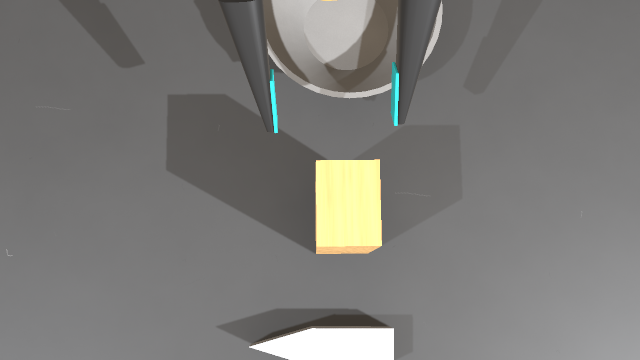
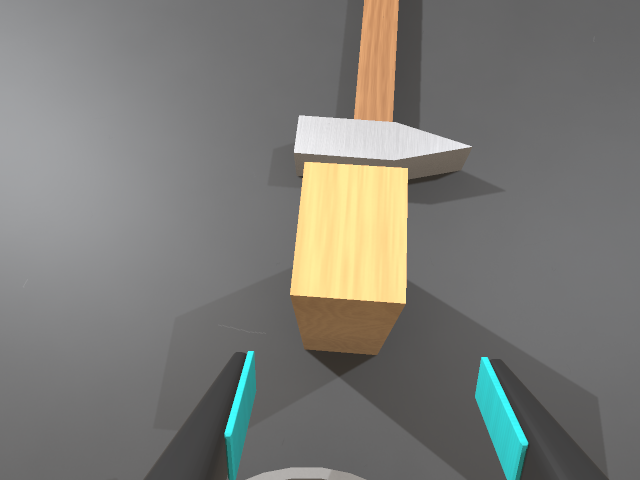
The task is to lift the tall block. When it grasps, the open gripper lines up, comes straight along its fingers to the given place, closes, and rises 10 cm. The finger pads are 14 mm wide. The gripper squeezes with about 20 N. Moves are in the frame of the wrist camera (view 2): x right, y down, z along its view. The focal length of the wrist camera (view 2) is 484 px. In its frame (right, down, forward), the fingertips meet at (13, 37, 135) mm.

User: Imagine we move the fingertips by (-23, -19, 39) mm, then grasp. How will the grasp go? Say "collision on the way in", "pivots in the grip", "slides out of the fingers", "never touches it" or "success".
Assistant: collision on the way in
